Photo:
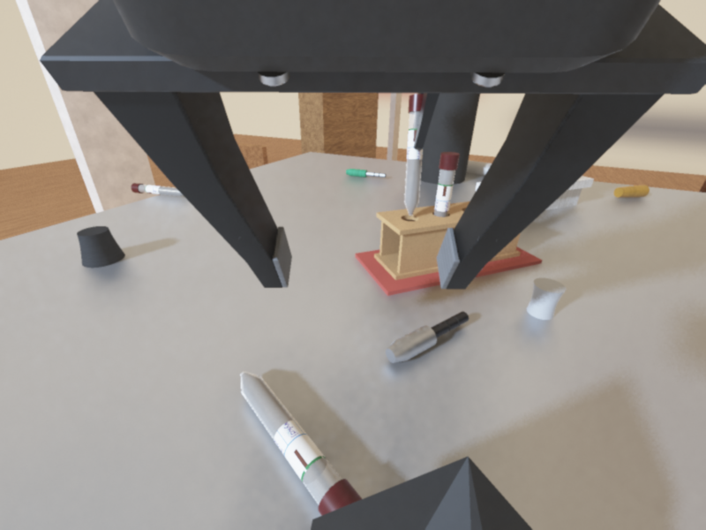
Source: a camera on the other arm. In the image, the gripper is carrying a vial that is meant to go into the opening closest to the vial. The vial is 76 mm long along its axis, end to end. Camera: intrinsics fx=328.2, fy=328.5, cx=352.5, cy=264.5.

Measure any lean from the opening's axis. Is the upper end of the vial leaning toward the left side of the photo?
Yes
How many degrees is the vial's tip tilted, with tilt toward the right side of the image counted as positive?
2°
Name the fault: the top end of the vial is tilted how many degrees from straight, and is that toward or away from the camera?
13 degrees away from the camera
